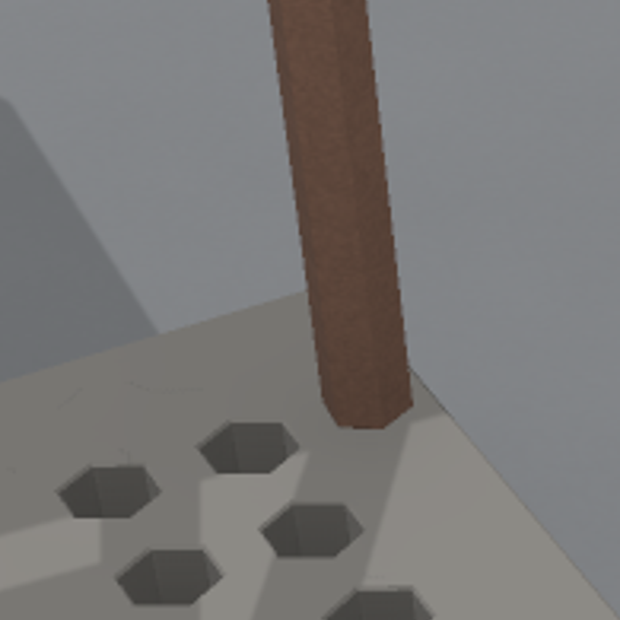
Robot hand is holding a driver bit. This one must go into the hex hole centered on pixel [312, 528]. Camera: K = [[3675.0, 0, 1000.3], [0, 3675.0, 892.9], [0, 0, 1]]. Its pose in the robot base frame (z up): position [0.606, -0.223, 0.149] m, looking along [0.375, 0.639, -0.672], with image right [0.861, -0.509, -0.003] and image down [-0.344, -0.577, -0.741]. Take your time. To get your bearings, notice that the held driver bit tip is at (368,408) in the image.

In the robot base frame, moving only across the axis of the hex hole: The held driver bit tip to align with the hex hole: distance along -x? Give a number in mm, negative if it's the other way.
+8.1
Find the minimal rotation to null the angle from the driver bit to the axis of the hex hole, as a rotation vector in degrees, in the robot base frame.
[-3, 0, 0]
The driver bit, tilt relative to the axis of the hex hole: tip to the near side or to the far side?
Far side
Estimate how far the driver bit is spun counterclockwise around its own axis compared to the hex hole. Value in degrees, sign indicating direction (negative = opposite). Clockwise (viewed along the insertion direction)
-4
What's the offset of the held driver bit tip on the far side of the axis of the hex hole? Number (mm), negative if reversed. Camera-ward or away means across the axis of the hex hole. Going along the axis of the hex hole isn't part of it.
+12.0
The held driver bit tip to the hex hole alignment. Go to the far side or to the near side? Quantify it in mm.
Near side, 12.0 mm
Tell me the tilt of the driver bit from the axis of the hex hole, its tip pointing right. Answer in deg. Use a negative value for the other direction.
-1
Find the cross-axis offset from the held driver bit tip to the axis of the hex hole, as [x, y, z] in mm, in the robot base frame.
[-8.1, -10.0, 0.0]
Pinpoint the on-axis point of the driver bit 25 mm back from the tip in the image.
(326,74)
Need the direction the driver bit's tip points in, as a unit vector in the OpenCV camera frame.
[-0.02, 0.71, 0.70]
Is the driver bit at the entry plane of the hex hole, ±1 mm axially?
Yes
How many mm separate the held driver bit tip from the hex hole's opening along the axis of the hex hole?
0.3 mm
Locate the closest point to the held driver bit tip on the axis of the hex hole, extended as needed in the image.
(312,525)
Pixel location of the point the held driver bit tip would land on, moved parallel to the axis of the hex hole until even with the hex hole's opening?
(368,411)
